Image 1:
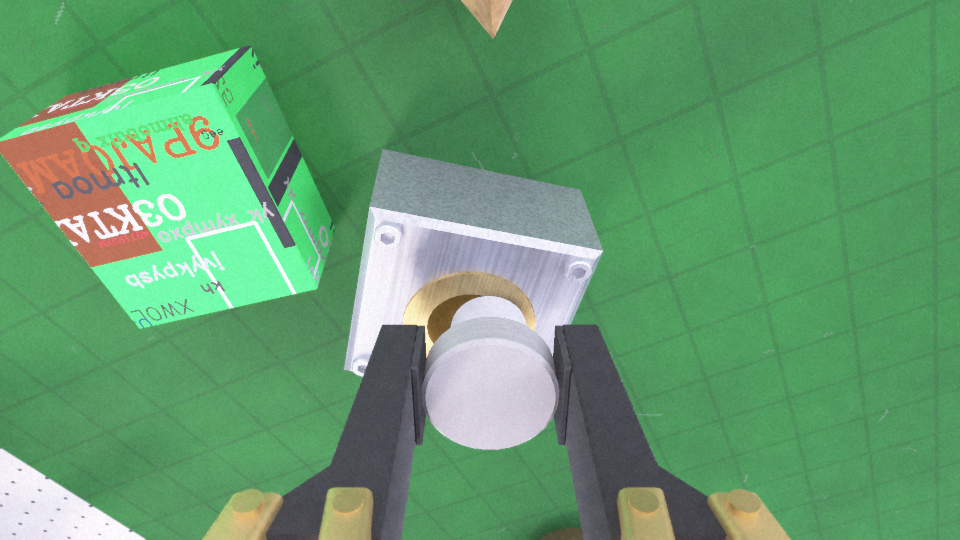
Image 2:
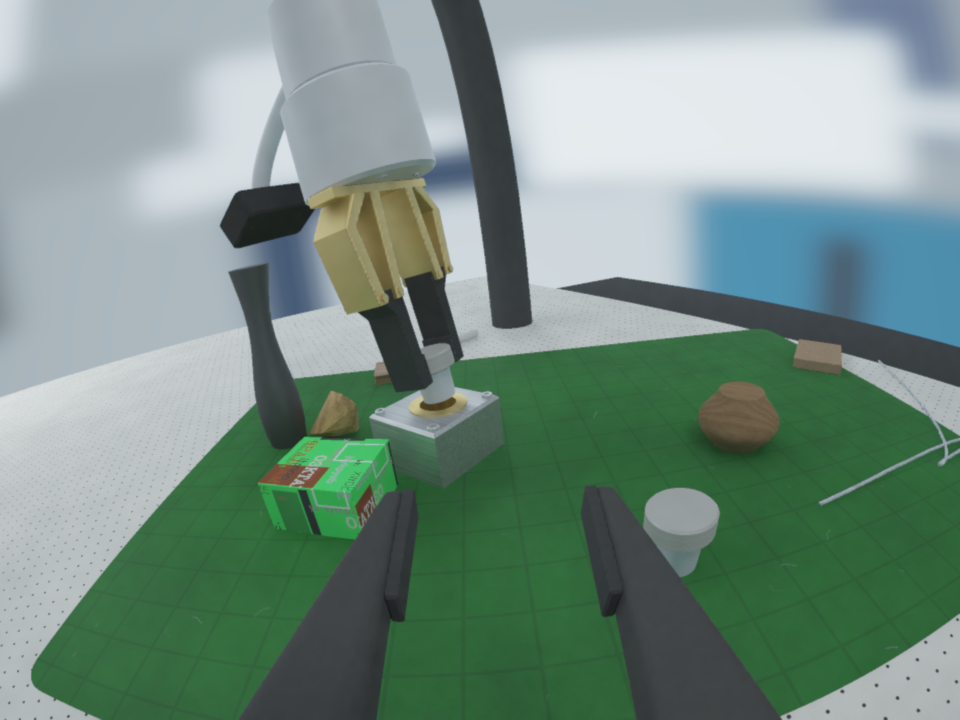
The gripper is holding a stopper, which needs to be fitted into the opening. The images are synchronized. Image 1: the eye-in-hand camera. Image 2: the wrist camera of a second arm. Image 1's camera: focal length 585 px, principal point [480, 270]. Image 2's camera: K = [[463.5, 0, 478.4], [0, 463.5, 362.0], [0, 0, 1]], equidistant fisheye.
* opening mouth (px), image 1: [469, 327]
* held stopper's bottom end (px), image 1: [488, 329]
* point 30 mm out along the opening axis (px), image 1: [472, 413]
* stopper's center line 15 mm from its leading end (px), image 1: [489, 361]
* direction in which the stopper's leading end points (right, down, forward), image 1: [0.00, -0.44, 0.90]
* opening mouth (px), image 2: [437, 402]
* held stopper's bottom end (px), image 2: [439, 396]
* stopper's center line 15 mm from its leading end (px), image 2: [432, 374]
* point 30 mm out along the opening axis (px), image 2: [430, 356]
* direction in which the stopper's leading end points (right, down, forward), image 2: [0.28, 0.92, 0.28]
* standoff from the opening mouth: 2.0 mm
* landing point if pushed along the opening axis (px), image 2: [440, 399]
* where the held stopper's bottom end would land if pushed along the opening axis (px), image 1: [488, 324]

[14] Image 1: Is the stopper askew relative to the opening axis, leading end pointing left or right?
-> right

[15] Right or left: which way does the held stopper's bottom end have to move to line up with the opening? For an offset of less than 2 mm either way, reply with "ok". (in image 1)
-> left

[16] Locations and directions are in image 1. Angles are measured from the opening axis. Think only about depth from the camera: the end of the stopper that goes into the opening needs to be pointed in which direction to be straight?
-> Toward the camera

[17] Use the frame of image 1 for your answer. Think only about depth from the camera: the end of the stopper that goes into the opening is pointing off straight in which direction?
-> Away from the camera

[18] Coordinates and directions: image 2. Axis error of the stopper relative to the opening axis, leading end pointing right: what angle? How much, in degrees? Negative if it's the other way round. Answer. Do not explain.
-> 10

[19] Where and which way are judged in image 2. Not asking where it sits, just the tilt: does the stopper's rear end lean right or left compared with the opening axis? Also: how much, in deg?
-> 10° left
